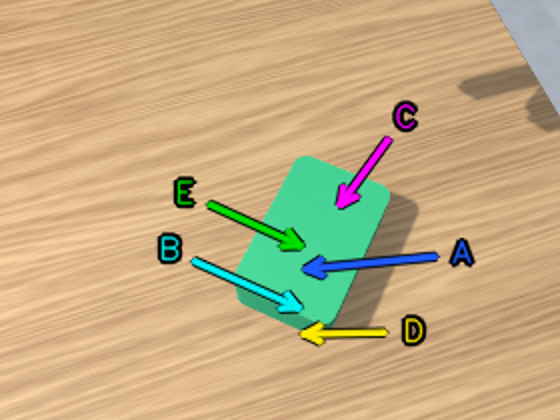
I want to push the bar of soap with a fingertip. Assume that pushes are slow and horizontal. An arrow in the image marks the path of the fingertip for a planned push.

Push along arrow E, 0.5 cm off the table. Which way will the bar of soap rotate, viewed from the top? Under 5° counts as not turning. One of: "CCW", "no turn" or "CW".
no turn
